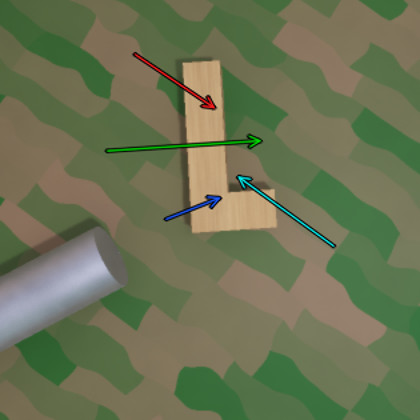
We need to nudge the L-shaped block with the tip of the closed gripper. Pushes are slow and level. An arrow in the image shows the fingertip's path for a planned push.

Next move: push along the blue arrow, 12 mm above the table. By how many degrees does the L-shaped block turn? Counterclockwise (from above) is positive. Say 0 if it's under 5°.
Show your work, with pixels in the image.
The push goes from [165, 219] to [219, 198].
In the image, it goes mostly right.
The center of mass is at [217, 160].
The push's line passes below the center of mass.
Pushing right, below the center of mass, turns it counterclockwise.
Answer: 20
